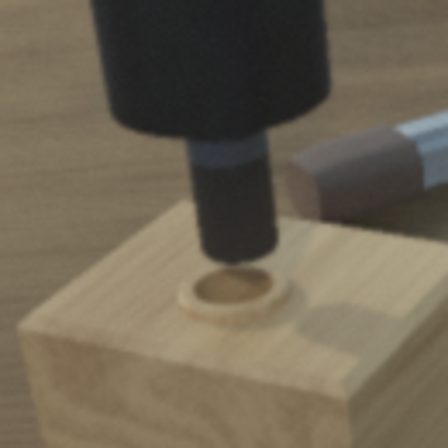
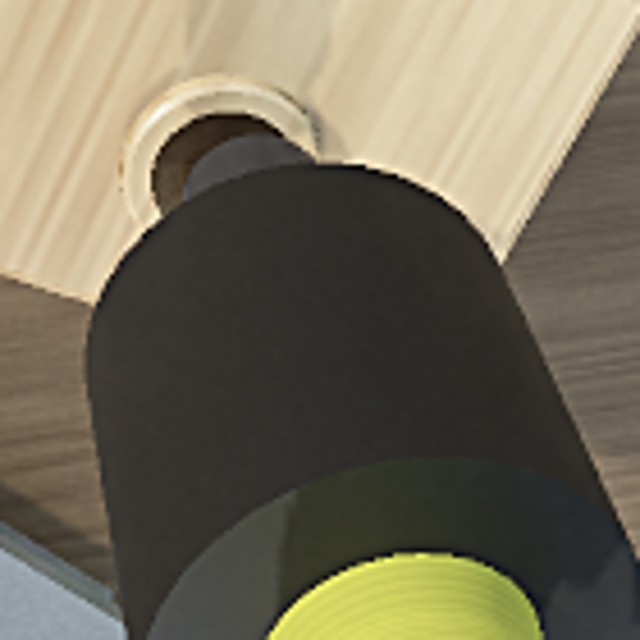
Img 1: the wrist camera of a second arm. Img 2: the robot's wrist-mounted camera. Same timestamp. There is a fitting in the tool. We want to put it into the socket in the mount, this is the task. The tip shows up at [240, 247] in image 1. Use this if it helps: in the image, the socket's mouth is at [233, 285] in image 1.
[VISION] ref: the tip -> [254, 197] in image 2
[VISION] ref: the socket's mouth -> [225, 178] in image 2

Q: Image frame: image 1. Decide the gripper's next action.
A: Move the fitting 1 mm left and 1 mm toward the camera. Then guide it straight in.
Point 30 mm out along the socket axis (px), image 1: [200, 38]
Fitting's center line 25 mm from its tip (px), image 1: [213, 39]
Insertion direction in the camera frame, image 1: [0.08, 0.80, 0.59]
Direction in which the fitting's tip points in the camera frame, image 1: [0.08, 0.80, 0.59]
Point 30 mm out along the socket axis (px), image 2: [301, 438]
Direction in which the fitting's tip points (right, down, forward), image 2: [-0.22, -0.58, 0.78]
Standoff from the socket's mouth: 4 mm
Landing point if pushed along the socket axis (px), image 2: [243, 164]
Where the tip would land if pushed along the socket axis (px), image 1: [244, 280]
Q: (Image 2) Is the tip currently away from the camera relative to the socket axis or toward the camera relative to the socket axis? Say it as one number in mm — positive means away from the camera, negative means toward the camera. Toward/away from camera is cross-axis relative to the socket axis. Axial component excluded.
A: -1
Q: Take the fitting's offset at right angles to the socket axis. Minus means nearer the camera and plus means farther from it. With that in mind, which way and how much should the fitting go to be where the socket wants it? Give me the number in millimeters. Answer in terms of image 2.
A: +1 mm
